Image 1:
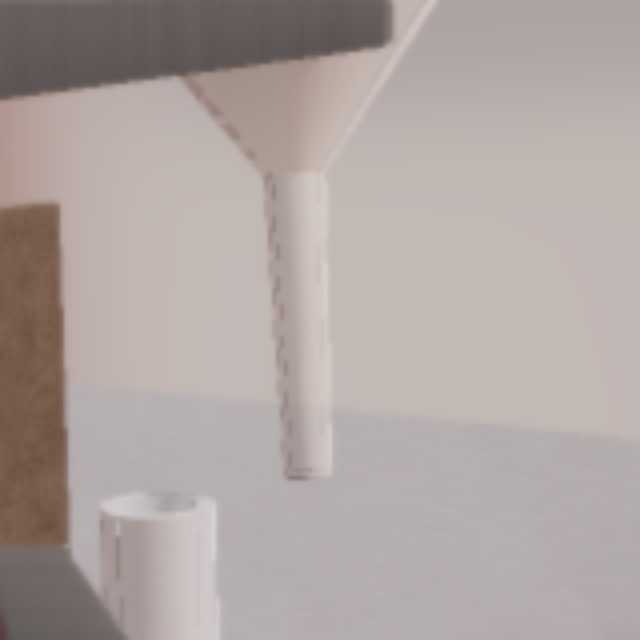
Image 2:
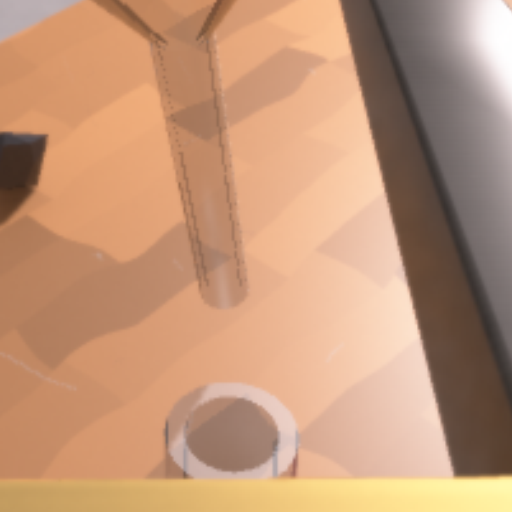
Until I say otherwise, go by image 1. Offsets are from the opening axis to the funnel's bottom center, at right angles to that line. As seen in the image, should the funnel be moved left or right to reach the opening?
Left
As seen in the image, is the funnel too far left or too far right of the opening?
Too far right
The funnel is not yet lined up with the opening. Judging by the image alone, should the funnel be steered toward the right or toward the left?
Toward the left
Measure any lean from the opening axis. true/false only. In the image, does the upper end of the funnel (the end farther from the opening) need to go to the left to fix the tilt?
false
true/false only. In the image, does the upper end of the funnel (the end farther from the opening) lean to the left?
true
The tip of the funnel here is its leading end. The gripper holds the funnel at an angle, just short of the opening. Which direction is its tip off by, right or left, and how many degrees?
Right, 2 degrees
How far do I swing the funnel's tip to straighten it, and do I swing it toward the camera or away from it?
8°, away from the camera
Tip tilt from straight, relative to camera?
8° toward the camera.
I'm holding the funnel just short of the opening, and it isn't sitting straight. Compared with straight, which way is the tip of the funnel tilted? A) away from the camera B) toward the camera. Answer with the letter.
B
